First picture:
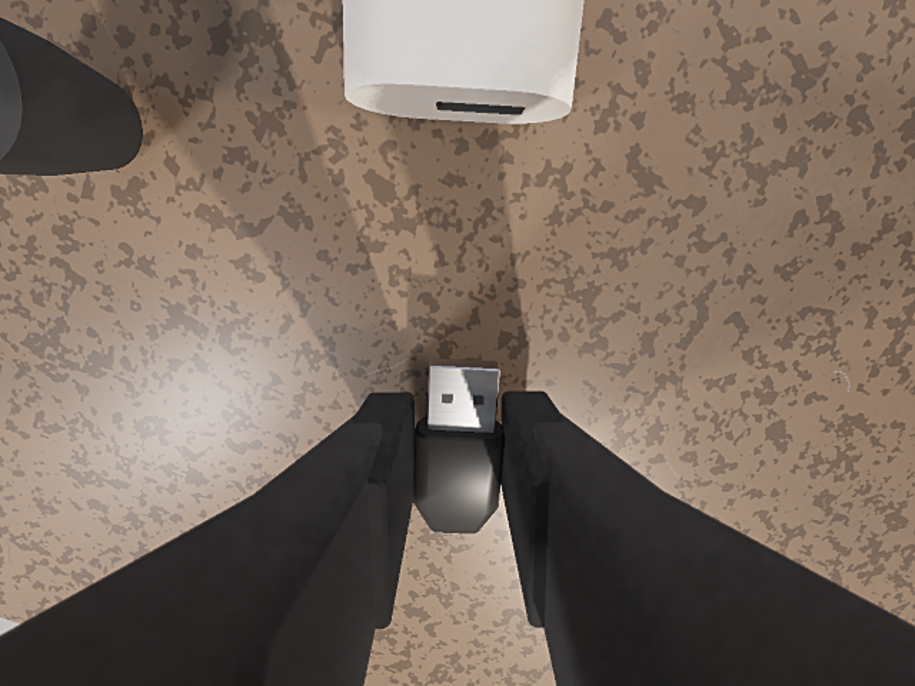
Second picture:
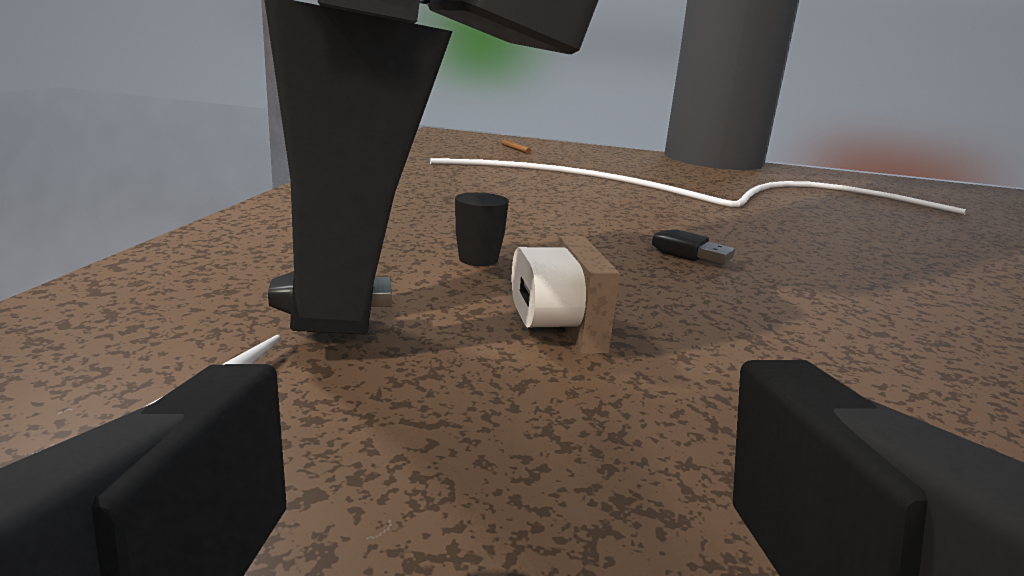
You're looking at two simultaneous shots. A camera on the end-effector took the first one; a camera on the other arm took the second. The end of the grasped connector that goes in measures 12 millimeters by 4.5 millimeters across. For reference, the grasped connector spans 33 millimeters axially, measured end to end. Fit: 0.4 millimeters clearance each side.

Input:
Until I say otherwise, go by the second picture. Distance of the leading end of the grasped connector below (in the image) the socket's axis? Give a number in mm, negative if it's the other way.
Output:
-0.2
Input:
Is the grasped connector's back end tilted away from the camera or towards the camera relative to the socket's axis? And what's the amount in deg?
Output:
0°
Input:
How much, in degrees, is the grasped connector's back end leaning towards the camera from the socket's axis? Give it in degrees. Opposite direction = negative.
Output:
0
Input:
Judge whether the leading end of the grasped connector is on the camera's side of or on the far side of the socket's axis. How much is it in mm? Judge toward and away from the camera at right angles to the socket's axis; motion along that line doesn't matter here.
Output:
Camera's side, 0.2 mm
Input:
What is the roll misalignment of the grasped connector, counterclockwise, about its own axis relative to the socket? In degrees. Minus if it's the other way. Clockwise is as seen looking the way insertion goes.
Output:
0
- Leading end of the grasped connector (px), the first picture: (464, 363)
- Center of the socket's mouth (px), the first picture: (479, 108)
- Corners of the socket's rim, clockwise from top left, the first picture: (435, 101), (526, 106), (520, 115), (437, 110)
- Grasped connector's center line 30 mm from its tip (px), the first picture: (455, 510)
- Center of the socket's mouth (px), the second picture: (524, 291)
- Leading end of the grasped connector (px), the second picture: (391, 291)
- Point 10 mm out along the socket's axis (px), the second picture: (491, 291)
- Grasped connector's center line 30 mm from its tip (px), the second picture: (281, 292)
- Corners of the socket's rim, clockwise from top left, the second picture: (520, 275), (530, 291), (528, 308), (519, 291)
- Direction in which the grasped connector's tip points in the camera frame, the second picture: [0.98, 0.00, 0.21]
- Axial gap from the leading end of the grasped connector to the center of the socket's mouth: 39.3 mm
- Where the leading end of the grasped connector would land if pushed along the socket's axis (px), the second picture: (524, 290)
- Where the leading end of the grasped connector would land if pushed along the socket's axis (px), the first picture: (480, 108)
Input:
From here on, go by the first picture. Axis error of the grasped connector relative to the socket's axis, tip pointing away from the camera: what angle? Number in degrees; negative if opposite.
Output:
0
